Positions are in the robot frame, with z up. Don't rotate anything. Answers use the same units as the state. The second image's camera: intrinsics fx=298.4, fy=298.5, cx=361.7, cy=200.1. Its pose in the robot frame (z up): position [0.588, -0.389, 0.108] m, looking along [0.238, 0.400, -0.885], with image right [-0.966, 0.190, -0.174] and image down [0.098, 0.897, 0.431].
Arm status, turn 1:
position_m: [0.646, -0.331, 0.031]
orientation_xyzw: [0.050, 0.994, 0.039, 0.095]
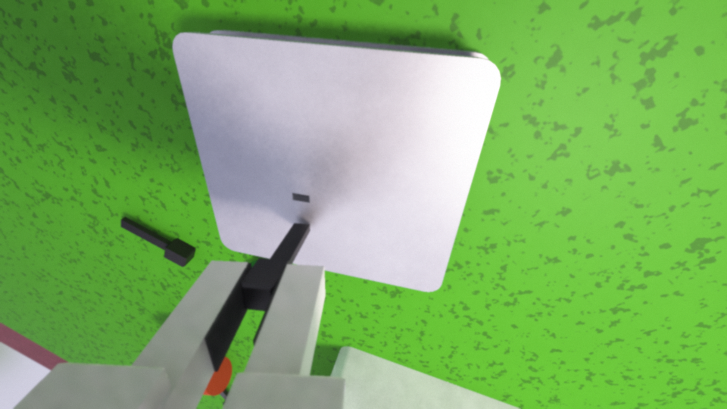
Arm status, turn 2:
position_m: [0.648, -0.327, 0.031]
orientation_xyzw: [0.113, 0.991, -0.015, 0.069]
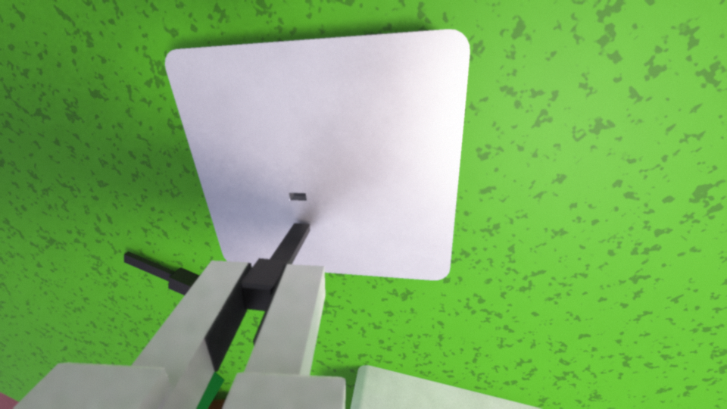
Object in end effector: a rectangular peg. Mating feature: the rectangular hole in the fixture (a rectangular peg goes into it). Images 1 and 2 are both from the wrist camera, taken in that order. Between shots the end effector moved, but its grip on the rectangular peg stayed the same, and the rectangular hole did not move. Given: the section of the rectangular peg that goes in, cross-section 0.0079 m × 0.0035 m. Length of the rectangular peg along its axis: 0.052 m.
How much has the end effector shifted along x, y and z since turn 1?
[0.002, 0.004, 0.000]

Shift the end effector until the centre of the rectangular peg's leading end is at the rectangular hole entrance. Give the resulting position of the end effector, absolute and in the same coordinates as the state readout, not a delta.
[0.647, -0.342, 0.029]
